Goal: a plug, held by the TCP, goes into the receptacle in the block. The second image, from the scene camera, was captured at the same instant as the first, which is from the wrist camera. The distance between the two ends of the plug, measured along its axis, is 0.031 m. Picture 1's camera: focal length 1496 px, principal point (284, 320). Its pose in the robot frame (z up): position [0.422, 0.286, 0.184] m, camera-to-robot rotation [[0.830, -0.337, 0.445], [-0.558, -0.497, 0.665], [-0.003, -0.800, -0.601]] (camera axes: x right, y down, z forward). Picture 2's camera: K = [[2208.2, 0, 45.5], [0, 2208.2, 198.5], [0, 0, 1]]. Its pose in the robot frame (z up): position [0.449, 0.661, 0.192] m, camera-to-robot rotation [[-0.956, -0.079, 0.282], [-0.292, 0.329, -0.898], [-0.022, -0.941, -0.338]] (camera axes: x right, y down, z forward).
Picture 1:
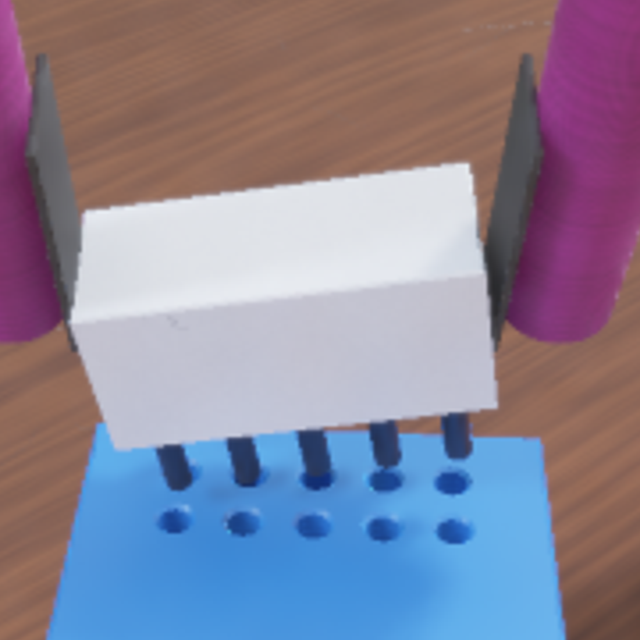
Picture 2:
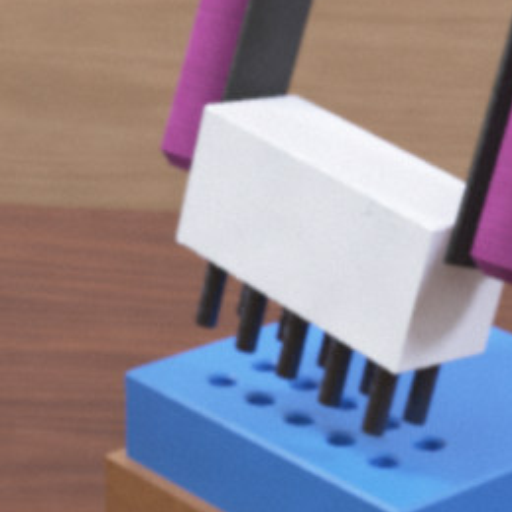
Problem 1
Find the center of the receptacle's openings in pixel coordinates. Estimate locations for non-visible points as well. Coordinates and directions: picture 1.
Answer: (314, 499)
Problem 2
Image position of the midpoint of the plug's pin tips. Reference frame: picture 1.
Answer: (316, 439)
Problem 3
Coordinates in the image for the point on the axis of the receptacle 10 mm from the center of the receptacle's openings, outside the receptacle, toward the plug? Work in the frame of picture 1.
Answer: (315, 434)
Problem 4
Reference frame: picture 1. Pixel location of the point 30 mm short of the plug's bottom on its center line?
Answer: (275, 247)
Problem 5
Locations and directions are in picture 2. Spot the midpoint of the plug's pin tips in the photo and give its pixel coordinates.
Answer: (306, 370)
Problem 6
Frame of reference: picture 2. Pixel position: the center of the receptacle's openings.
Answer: (322, 410)
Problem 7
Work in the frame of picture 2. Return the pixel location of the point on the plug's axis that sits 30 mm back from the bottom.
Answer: (357, 164)
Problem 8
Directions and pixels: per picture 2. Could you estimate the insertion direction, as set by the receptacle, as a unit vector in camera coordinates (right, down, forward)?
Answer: [0.02, 0.94, 0.34]
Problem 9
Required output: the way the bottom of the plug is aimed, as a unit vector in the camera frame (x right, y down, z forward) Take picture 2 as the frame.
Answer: [-0.18, 0.91, 0.37]
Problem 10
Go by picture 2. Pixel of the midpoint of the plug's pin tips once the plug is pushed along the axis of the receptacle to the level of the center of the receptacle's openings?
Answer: (305, 416)
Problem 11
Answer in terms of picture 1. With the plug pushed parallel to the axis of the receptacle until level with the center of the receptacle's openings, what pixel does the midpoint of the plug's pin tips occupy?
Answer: (316, 482)
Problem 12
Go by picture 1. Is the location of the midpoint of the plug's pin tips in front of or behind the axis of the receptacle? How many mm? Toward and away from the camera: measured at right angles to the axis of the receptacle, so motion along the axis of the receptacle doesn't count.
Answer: Behind, 2.9 mm
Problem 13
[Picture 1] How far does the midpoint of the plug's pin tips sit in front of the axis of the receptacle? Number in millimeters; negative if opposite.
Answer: -2.9
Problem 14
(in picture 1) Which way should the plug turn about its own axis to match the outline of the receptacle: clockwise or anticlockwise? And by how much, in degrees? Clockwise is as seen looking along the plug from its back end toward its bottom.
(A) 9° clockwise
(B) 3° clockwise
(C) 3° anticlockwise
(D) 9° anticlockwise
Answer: B
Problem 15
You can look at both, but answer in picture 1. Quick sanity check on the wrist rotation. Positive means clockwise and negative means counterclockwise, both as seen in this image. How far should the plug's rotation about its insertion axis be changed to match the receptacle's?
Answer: 3°
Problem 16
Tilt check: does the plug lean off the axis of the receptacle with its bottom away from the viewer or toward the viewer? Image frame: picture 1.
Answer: Away
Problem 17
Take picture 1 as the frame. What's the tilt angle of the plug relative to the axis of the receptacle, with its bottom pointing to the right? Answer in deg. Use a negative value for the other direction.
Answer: 9
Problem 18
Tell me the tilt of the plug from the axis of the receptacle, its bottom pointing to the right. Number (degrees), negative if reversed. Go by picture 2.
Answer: -11
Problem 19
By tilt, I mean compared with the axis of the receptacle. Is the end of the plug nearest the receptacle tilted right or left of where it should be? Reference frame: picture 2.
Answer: left
